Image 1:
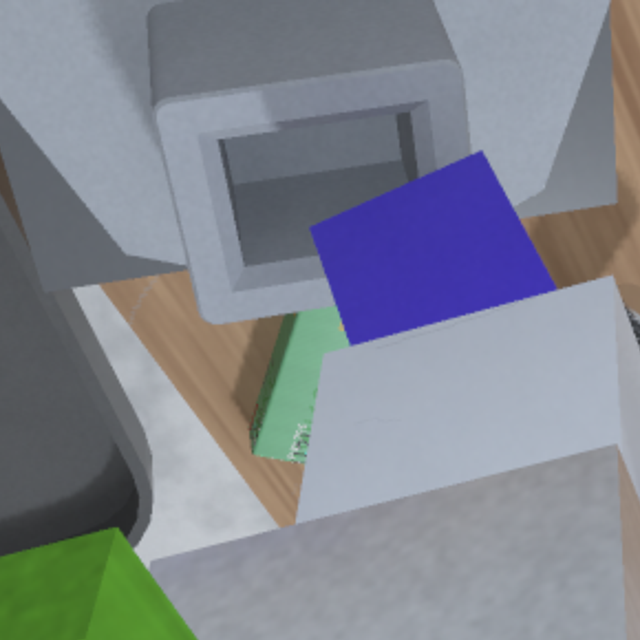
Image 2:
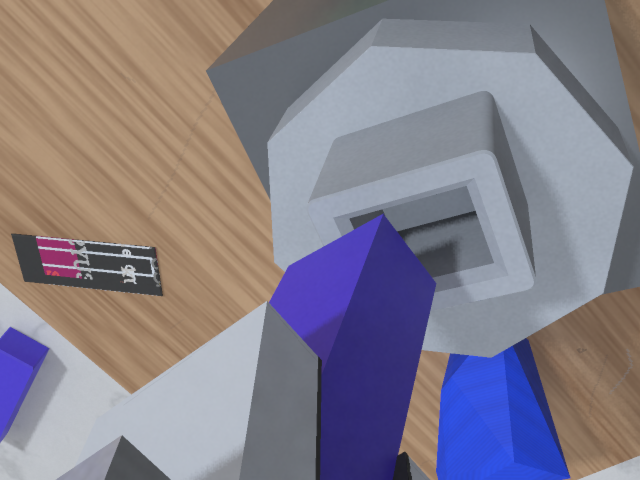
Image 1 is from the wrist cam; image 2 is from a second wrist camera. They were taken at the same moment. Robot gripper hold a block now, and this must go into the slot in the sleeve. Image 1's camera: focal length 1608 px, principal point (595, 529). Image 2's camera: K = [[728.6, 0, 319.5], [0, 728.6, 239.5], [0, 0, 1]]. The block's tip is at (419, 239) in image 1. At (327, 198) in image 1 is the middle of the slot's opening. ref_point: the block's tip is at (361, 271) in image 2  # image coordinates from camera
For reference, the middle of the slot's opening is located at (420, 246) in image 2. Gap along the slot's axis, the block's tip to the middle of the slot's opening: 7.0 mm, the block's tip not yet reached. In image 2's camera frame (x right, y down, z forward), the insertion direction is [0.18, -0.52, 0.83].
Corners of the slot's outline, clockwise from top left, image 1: (218, 147), (413, 119), (429, 246), (245, 275)
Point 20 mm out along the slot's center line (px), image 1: (350, 299)
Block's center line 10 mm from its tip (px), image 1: (442, 291)
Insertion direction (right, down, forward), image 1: [-0.23, -0.62, 0.75]
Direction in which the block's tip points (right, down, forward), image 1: [-0.30, -0.63, 0.72]
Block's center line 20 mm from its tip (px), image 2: (329, 356)
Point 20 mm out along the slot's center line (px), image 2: (410, 325)
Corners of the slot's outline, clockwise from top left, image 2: (347, 224), (466, 191), (494, 269), (379, 296)
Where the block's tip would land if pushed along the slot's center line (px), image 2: (367, 247)
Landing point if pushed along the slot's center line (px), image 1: (409, 206)
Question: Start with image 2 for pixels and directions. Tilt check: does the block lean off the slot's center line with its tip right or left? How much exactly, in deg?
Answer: Right, 4°
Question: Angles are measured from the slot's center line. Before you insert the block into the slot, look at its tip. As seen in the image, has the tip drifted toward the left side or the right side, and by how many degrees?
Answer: The right side, 4 degrees
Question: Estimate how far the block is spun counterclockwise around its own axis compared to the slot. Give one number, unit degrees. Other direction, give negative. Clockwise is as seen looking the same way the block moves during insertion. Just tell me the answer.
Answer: 15
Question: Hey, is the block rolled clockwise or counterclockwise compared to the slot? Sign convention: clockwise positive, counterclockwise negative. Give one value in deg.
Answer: -15
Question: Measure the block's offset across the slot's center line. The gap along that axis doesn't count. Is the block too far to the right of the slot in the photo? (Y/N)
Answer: N
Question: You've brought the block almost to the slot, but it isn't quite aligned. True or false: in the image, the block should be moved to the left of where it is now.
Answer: False
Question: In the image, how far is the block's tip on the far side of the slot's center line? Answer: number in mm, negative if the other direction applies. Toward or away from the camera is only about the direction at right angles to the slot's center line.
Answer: 1.9
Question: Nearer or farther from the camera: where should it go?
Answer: nearer
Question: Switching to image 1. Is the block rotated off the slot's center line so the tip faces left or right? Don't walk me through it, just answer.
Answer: Left
